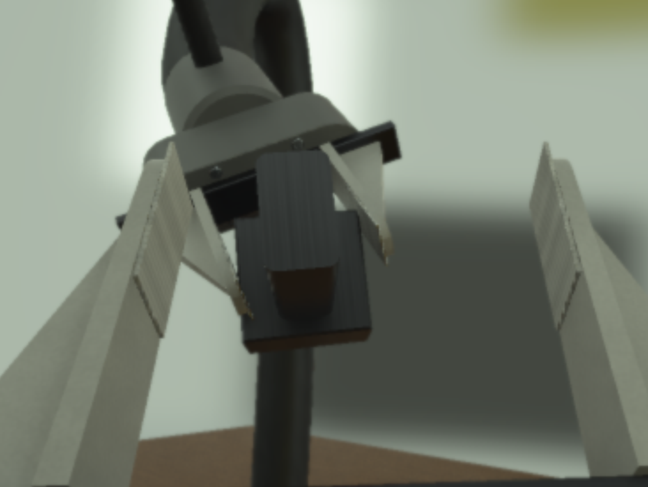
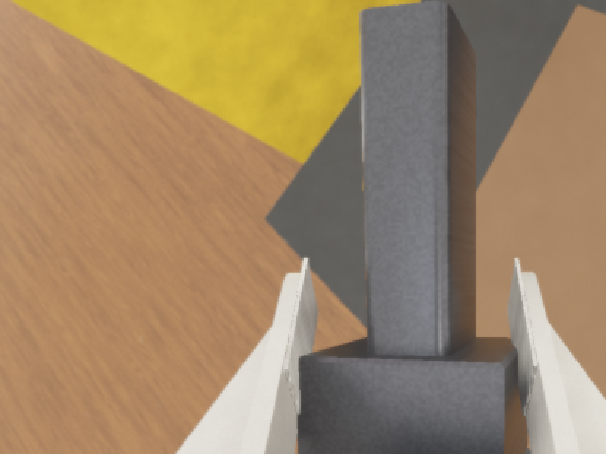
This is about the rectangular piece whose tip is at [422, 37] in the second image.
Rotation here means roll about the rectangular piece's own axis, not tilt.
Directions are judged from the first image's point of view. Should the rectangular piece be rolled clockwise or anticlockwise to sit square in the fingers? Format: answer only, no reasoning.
anticlockwise
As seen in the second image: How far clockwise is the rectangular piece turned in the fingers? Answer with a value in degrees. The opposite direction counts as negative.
-17
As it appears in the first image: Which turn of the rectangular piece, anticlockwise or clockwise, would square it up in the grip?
anticlockwise
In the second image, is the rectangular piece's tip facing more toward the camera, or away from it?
away
